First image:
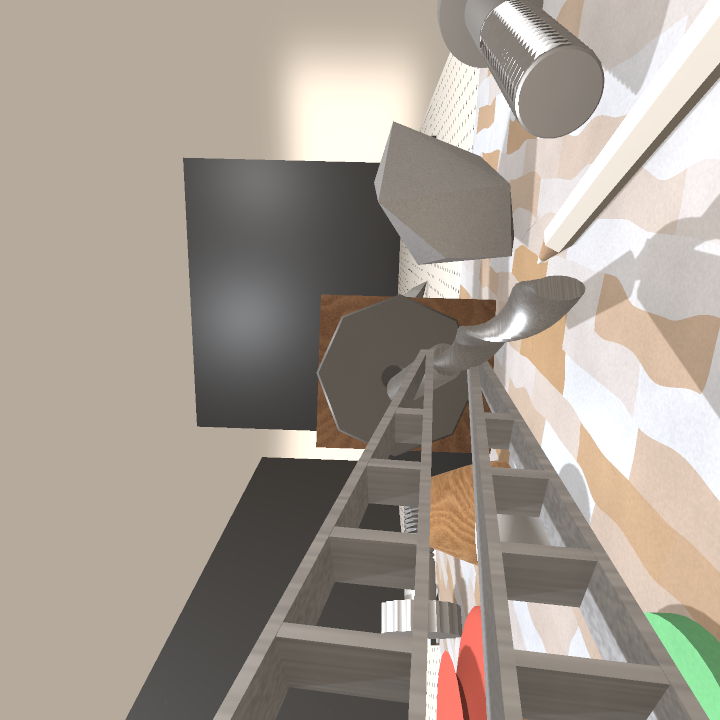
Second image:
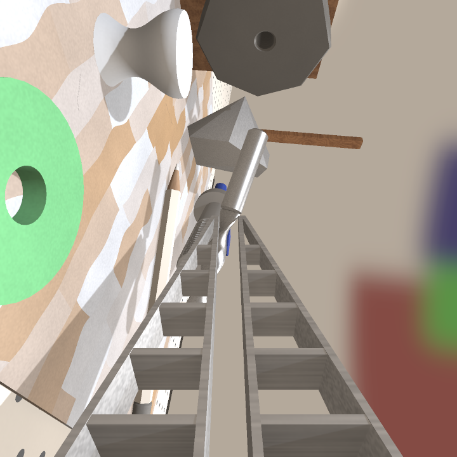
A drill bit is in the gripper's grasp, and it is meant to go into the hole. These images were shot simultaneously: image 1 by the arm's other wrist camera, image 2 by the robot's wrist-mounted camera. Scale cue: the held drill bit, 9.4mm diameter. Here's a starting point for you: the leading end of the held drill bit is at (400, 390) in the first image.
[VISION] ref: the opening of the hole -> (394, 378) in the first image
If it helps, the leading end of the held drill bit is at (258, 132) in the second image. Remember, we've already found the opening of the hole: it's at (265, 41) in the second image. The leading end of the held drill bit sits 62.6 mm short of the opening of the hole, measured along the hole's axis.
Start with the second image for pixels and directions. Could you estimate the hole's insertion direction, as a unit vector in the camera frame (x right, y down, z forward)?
[0.11, -0.90, 0.41]
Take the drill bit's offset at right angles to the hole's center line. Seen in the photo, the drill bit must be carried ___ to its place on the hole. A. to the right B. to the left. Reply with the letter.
B
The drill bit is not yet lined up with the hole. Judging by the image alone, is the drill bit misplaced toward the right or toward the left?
Toward the right
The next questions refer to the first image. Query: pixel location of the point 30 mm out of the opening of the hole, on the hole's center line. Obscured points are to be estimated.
(398, 381)
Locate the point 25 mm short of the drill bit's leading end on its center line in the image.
(428, 372)
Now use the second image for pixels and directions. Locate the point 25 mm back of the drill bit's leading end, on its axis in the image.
(240, 184)
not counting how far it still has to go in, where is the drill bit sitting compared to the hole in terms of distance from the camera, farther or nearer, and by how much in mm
nearer, 1.0 mm
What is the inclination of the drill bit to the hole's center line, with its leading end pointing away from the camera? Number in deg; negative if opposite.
-16
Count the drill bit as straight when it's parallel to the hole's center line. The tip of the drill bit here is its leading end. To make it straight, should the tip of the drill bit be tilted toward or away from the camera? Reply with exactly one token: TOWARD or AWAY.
AWAY
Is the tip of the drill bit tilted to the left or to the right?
The tip is tilted to the right.
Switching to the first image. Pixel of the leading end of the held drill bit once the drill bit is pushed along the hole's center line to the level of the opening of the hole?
(391, 380)
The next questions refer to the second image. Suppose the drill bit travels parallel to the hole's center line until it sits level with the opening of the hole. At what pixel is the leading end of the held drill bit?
(267, 39)
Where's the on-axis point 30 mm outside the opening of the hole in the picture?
(261, 82)
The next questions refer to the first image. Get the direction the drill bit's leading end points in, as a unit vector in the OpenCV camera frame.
[-0.22, 0.25, 0.94]
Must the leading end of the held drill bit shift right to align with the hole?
Yes
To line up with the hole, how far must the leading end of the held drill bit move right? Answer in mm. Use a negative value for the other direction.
1.2
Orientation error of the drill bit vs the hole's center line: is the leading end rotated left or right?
Left
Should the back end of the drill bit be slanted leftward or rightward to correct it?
It should be slanted leftward.
